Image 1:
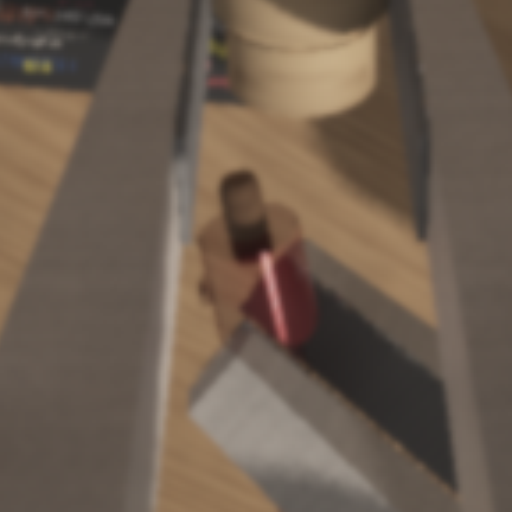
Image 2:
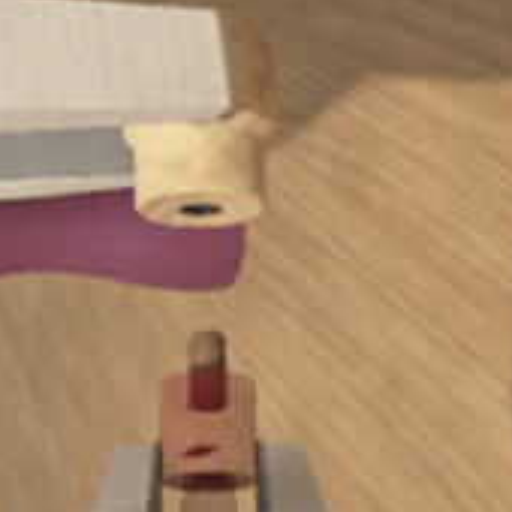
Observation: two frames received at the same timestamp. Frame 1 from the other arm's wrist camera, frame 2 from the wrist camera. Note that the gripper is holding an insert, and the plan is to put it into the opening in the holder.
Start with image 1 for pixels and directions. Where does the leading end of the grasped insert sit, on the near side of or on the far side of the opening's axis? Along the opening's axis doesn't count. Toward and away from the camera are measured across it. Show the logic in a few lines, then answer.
Image 1: tip at (237, 178), opening at (301, 80)
Image 2: tip at (207, 335), opening at (201, 210)
Let g be the gap along the axis, d the offset away from image 1's camera, and s the offset to the right in image 1
s ≈ -7.5 mm
In image 1 it looks 11.0 mm out along the axis: 0.88 g - 0.48 d - 0.01 s = 11.0
In image 2 it looks 0.6 mm across the axis (right is positive): 0.93 d + 0.37 s = 0.6
Solving: g = 14.4 mm, d = 3.6 mm
So: Far side
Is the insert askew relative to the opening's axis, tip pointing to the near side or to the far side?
Far side
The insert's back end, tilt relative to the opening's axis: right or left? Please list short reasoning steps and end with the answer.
Tip at (237, 178)
20 mm back along its center line: (269, 329)
If it were straight, that would be at (241, 324)
The difference has a component of 28.1 px right
At about 8.34 px/mm, that's 28.1 / 8.34 = 3.4 mm
Its back end leans asin(3.4 / 20) = 10° that way, so its tip points left
So: Right
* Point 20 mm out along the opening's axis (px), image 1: (303, 238)
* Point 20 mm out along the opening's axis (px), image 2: (203, 369)
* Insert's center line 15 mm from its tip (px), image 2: (208, 448)
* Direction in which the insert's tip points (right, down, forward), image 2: [-0.01, -0.94, 0.35]
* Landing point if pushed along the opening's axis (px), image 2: (205, 227)
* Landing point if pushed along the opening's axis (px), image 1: (233, 66)
